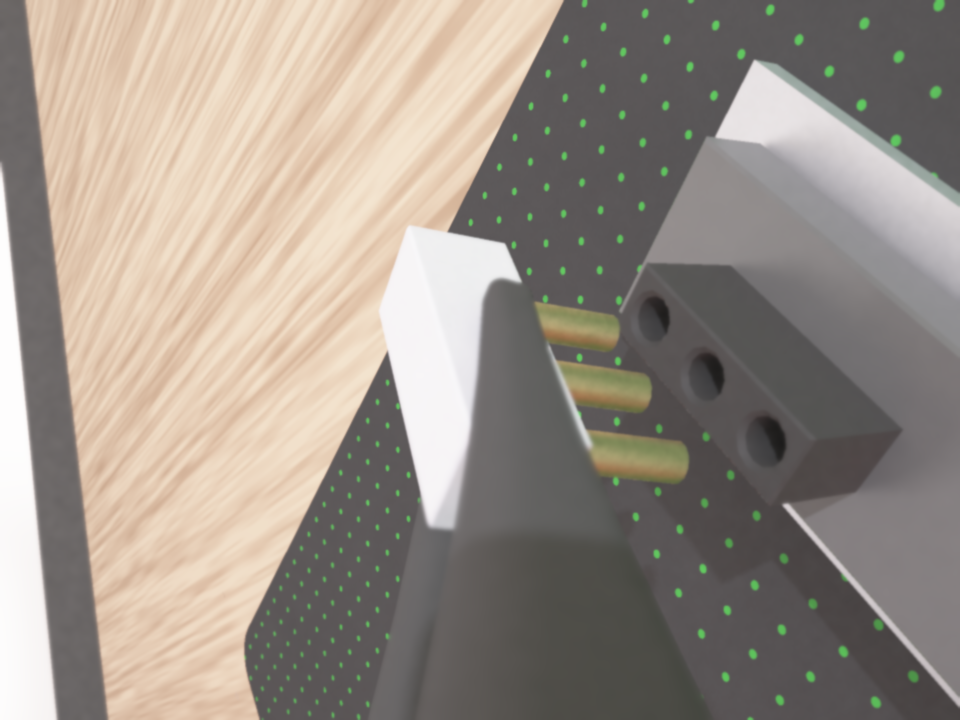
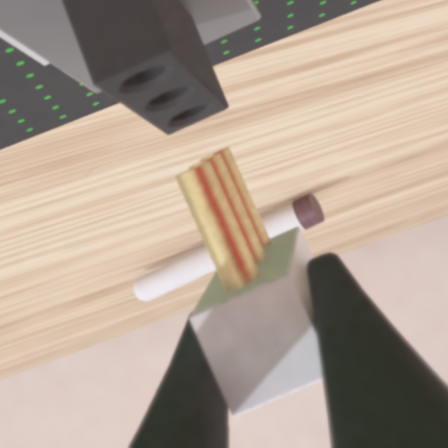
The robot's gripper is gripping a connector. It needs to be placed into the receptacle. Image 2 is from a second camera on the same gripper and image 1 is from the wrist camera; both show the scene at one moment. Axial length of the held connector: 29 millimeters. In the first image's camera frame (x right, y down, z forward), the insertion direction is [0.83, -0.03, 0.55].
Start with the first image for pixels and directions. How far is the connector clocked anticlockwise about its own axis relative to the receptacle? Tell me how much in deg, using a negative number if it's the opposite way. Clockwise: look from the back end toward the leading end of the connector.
0.0

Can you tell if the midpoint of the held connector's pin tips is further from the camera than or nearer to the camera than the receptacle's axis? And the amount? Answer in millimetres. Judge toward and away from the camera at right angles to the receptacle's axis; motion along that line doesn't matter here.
Further, 0.4 mm

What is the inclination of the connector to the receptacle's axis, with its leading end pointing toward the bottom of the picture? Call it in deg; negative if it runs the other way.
10.2

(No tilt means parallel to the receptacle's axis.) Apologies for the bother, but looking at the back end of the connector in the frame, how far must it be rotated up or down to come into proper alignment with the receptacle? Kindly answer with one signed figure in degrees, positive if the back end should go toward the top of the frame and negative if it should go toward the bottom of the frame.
-10.2°

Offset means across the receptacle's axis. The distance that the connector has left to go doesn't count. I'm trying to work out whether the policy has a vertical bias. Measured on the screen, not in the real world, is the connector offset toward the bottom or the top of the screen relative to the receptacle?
Bottom

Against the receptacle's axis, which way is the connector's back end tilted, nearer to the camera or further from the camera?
Further

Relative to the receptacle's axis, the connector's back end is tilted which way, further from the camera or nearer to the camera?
Further

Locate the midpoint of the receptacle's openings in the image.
[702, 376]

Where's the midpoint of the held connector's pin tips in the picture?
[640, 393]

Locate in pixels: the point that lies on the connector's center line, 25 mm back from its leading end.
[447, 366]

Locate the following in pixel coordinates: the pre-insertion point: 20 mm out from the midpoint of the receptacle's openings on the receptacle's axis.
[578, 384]

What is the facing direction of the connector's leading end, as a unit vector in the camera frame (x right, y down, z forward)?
[0.92, 0.13, 0.37]

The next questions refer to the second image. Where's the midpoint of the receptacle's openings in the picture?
[169, 99]

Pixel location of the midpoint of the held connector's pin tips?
[204, 160]

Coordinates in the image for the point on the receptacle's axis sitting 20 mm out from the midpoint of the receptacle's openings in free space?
[222, 232]

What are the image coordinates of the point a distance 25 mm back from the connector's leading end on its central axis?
[279, 329]

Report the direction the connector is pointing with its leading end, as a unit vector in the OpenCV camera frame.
[-0.41, -0.91, 0.03]

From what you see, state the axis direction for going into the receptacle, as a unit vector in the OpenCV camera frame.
[-0.38, -0.88, 0.28]

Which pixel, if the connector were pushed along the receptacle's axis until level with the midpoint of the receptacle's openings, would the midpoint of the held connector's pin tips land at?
[177, 94]

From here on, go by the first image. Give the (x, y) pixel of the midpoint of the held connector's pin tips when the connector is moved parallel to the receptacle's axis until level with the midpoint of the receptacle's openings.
[700, 389]

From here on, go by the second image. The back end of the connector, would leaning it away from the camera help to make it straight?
No

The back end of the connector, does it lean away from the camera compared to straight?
Yes
